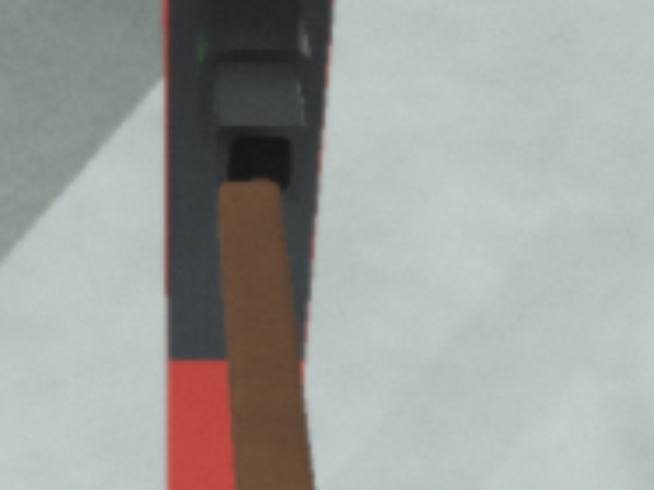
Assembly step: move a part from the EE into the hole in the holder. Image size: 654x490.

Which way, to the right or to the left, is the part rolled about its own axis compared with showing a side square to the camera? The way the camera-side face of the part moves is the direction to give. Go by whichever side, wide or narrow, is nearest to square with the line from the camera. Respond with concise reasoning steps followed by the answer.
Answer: Across its tip, its midline runs from (218, 207) to (278, 207)
Square to the camera, that would run from (218, 210) to (278, 204)
So it's rolled about 7° to the right
Final answer: right

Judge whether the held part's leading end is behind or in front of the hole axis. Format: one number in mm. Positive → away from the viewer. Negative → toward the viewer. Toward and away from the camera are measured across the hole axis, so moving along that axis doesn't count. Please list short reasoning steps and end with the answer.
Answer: Tip at (248, 207), hole at (259, 164)
Gap along the axis ≈ 10.8 mm
Pushed straight in, it lands at (245, 163)
Its miss has a component of 2.7 px toward the viewer
Scale that way ≈ 6.54 px/mm
Offset = 2.7 / 6.54 = 0.4 mm
Final answer: -0.4
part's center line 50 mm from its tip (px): (272, 472)
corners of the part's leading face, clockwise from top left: (219, 181), (280, 180), (277, 232), (217, 233)
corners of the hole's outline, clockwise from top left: (228, 136), (293, 136), (289, 192), (227, 192)
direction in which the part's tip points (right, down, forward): [-0.01, -0.70, 0.71]
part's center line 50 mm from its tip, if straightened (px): (269, 471)
